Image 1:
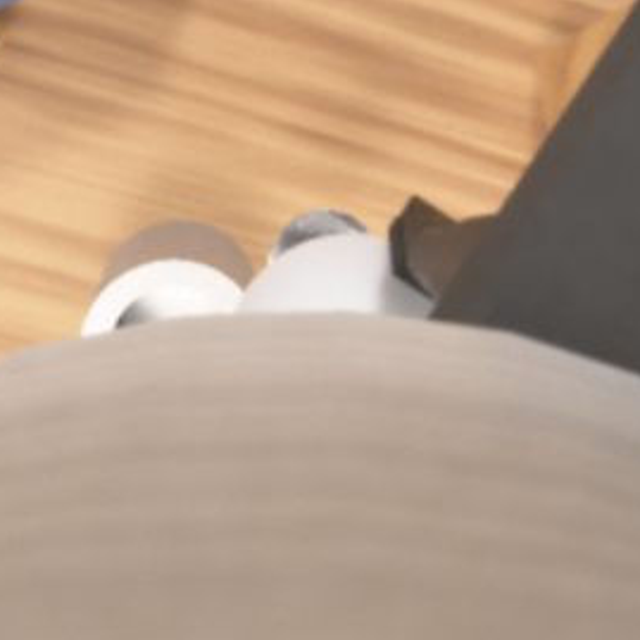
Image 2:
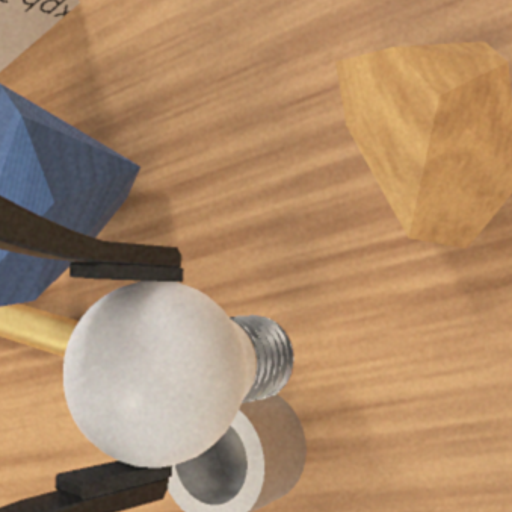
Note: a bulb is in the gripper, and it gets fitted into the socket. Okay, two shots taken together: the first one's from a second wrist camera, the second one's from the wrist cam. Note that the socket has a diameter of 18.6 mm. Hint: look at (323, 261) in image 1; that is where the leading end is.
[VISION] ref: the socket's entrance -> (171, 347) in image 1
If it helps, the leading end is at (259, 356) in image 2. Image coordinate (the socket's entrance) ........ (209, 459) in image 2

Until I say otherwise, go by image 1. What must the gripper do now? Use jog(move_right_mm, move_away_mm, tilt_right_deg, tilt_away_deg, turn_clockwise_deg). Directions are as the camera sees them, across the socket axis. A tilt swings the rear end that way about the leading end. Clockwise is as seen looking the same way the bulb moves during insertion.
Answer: jog(-23.0, 12.3, 0, 0, 0)
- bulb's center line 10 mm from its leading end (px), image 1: (329, 285)
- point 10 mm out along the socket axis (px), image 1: (166, 377)
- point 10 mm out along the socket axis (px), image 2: (183, 469)
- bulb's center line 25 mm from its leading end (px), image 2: (191, 366)
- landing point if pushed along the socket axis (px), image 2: (263, 355)
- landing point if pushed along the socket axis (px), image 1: (322, 257)
